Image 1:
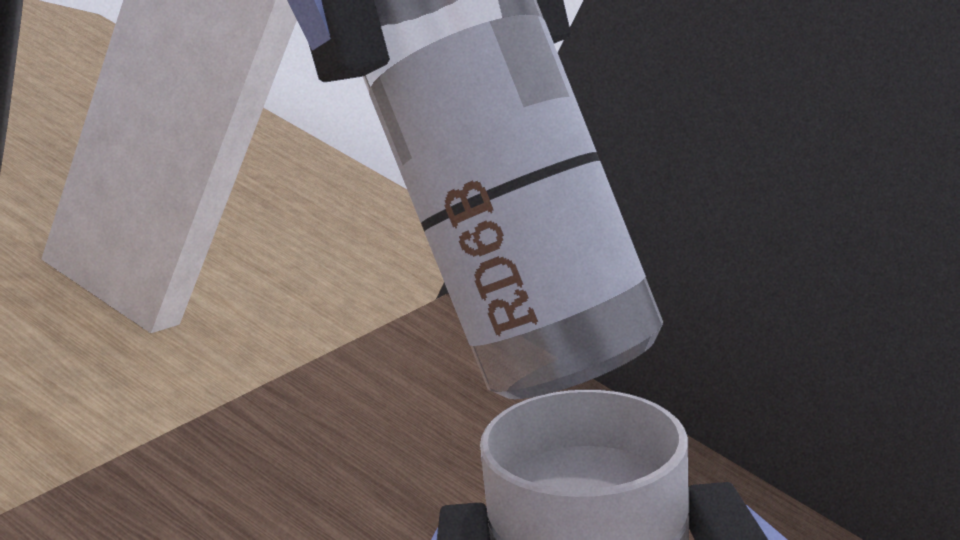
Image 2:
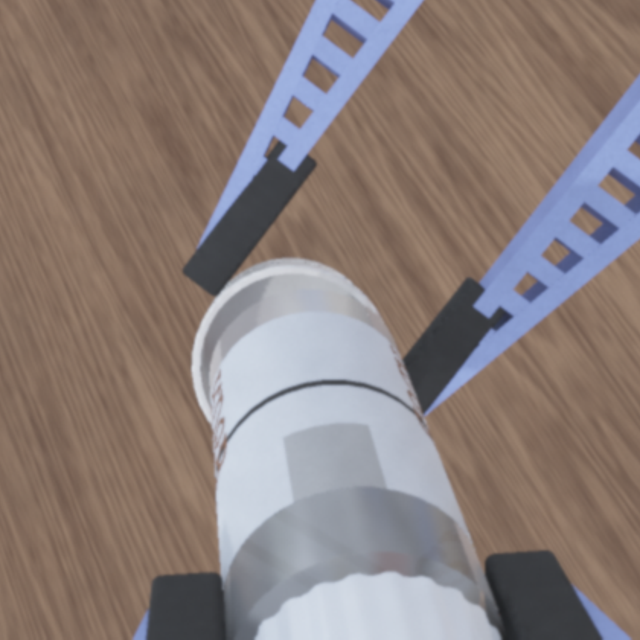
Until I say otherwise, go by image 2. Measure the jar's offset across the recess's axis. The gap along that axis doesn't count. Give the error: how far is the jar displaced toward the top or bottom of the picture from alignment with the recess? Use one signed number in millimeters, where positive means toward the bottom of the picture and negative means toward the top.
-1.6 mm
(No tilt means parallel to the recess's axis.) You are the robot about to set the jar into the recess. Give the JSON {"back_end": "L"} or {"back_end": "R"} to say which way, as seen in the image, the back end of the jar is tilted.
{"back_end": "R"}
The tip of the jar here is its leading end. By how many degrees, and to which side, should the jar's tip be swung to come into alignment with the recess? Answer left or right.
5 degrees, right
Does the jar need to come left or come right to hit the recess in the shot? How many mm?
Left, 1.2 mm
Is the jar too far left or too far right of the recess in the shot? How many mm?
Right, 1.2 mm
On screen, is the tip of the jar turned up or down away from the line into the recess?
up
